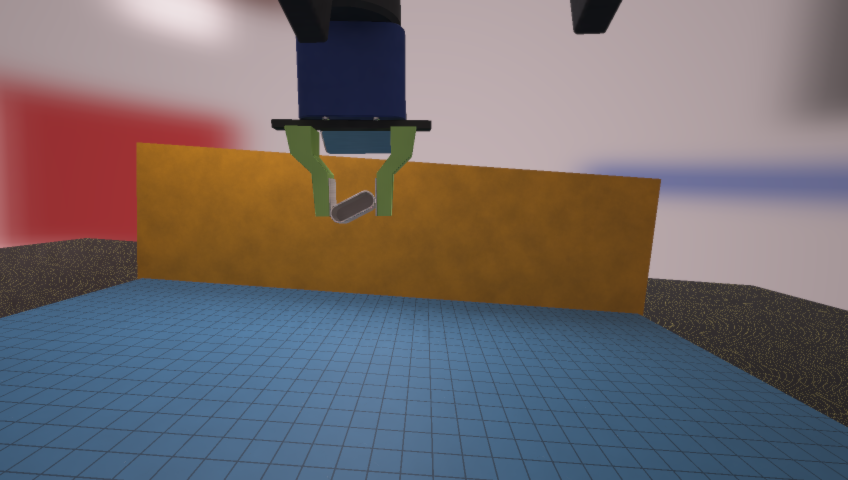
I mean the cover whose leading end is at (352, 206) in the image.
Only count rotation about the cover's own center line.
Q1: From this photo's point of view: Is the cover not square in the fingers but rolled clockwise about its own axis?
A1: no
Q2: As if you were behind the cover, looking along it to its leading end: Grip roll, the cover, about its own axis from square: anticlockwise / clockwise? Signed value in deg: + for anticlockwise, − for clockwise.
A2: -27
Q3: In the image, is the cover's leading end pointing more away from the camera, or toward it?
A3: toward
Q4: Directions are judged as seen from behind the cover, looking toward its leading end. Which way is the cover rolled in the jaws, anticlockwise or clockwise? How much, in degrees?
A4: clockwise, 27°
